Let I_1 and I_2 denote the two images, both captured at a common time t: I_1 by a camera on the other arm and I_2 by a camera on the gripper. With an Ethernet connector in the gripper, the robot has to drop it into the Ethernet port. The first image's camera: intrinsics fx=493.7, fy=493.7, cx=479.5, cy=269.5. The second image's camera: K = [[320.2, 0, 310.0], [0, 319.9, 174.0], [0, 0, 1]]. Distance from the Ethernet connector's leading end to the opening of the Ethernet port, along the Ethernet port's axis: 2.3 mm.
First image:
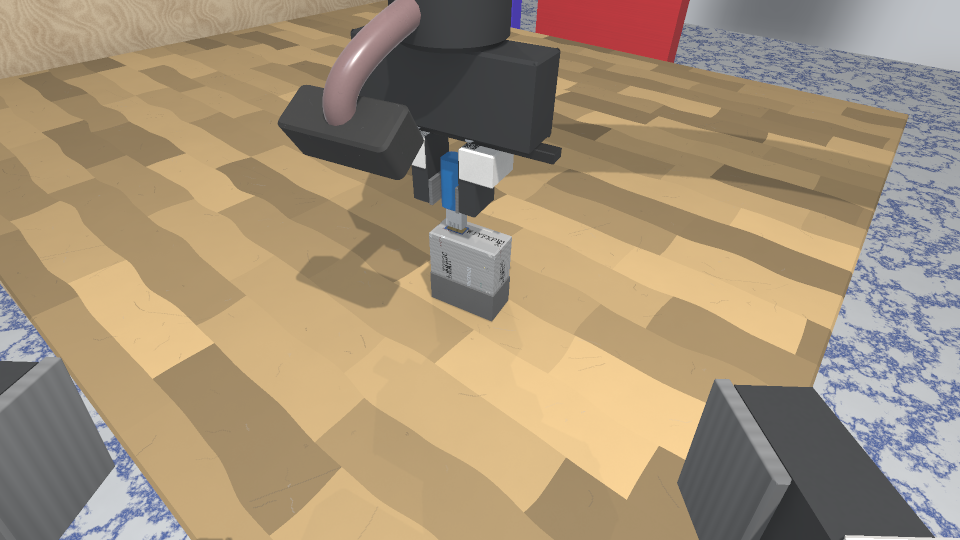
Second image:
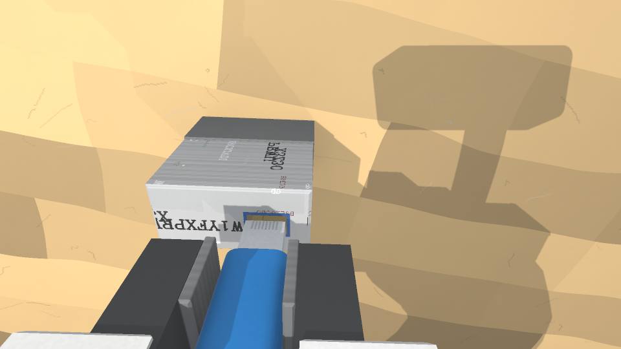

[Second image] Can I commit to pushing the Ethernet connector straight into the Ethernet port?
Yes. It's lined up and straight, so guide it straight in.
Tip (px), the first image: [456, 225]
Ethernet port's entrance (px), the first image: [456, 228]
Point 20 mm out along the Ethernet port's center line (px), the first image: [456, 201]
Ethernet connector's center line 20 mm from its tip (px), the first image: [456, 198]
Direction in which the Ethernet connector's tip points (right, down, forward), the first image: [-0.02, 0.78, 0.63]
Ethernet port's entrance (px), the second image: [267, 224]
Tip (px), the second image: [266, 229]
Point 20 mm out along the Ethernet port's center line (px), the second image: [256, 275]
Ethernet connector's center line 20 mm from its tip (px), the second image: [255, 282]
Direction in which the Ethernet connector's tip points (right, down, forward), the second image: [0.01, -0.50, 0.87]
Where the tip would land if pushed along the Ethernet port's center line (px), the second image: [267, 224]
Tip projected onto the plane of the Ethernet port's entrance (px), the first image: [456, 228]
